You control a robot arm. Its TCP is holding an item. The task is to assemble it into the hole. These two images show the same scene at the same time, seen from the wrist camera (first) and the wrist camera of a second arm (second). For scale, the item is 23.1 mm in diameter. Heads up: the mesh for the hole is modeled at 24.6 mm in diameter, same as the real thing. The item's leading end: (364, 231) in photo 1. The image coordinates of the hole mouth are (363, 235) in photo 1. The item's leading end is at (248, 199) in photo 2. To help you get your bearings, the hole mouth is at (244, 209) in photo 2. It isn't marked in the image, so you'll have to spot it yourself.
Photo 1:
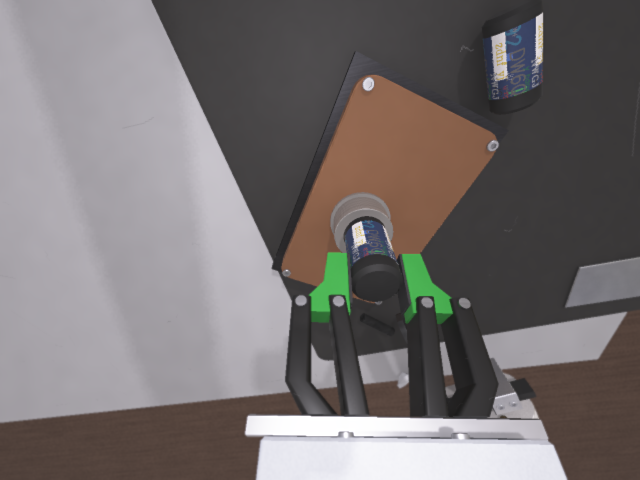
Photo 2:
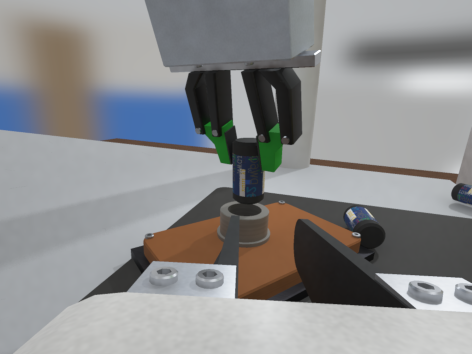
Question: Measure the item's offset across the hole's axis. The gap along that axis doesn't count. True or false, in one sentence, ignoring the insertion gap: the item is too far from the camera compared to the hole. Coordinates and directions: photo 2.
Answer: True, it is too far from the camera.

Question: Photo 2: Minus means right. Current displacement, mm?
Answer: -2 mm

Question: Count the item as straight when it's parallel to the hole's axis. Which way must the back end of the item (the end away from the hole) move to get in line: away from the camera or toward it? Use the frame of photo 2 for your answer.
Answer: Away from the camera

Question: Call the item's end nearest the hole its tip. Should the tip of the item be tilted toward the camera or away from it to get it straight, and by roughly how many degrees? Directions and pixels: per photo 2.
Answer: Toward the camera, 2°

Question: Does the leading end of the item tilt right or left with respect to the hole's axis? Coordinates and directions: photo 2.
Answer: Right
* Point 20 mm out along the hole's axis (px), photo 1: (368, 254)
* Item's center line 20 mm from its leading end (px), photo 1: (369, 253)
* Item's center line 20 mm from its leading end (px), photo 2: (248, 173)
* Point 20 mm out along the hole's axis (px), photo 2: (246, 183)
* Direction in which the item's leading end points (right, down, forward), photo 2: [0.00, 0.95, 0.32]
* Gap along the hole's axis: 6 mm
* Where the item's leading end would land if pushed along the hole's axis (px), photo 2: (247, 206)
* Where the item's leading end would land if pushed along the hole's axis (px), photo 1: (363, 226)

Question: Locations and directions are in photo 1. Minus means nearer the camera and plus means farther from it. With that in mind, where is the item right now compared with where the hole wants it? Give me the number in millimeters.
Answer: -6 mm

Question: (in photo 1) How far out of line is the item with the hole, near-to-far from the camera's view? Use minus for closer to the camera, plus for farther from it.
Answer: -6 mm

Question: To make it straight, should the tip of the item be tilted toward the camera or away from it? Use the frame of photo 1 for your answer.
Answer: The tip should be tilted 3° away from the camera.

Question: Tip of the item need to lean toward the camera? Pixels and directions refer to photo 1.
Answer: No

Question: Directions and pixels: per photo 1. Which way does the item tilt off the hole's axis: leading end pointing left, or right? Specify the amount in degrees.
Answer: Right, 1°

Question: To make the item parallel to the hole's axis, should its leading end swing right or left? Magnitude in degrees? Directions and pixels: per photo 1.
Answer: Left, 1°
